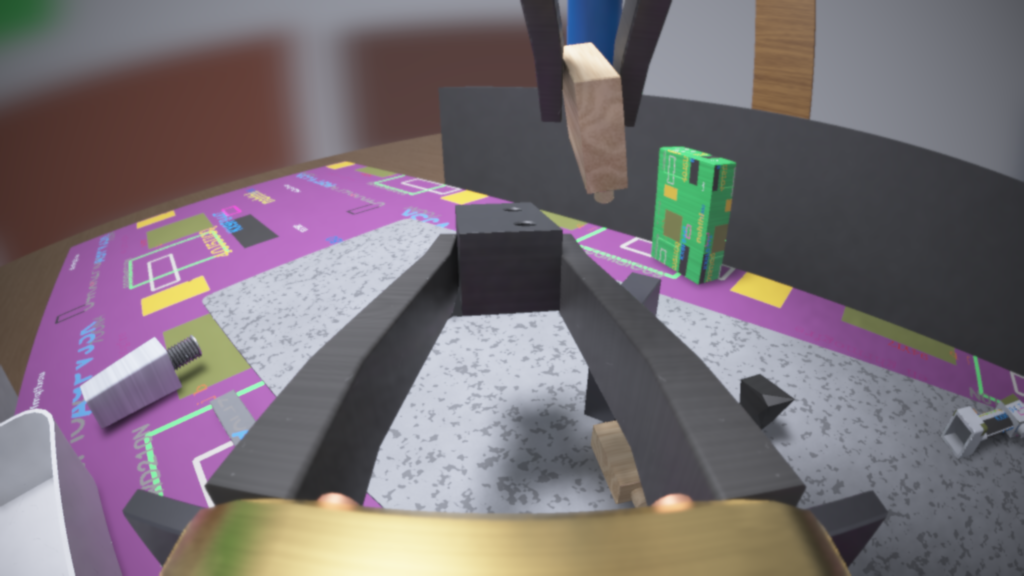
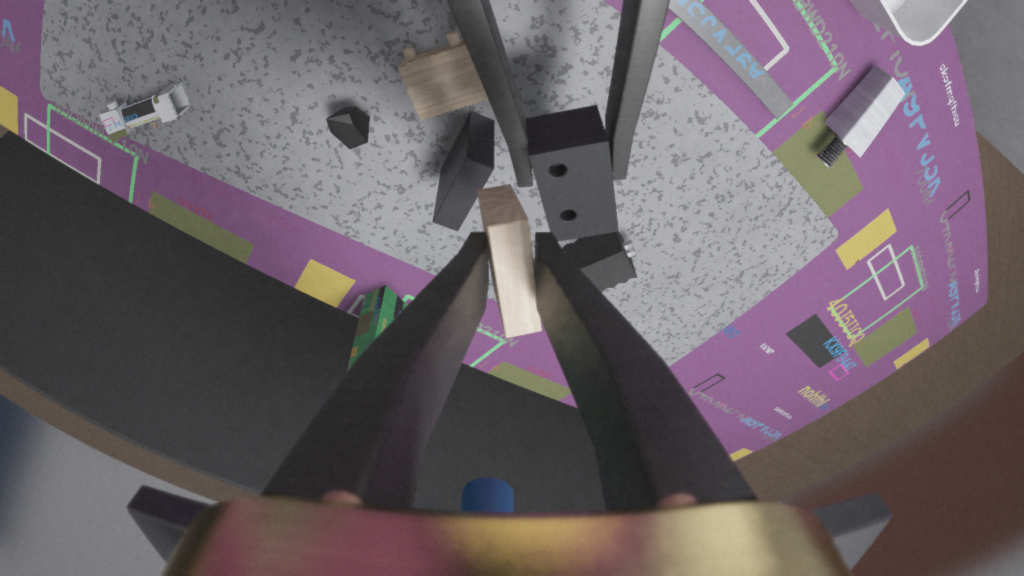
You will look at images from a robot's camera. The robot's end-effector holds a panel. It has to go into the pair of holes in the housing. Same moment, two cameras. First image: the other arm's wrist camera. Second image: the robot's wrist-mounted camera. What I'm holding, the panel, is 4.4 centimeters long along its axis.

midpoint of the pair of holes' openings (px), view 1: (518, 216)
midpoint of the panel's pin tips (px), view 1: (597, 179)
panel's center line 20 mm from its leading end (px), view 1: (592, 128)
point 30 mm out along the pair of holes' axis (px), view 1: (518, 128)
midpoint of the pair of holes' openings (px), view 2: (563, 194)
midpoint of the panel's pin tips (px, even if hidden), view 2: (498, 229)
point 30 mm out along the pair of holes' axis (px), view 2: (571, 249)
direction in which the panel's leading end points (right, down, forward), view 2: [-0.15, -0.48, 0.86]
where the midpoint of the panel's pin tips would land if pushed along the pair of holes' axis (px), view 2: (498, 208)
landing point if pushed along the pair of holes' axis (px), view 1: (596, 214)
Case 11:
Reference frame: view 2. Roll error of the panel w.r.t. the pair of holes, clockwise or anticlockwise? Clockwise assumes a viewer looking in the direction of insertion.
clockwise
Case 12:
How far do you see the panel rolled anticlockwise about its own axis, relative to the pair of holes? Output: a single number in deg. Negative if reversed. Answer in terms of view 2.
-8.9
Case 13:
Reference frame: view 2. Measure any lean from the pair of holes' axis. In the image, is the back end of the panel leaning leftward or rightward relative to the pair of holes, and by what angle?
Rightward, 9.7°
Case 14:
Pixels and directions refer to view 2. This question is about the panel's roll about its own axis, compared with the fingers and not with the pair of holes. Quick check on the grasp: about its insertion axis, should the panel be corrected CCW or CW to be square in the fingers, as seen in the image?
CW
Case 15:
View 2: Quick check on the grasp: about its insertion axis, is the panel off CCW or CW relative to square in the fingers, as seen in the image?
CCW
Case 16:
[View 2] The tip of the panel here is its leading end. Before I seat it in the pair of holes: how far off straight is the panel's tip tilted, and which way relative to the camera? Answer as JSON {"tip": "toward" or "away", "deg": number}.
{"tip": "away", "deg": 23.3}
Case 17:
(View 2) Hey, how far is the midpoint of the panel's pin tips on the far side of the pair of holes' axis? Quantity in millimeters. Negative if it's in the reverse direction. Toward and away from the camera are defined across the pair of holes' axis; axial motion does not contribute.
5
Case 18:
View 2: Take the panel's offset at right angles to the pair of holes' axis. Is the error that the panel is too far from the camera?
Yes
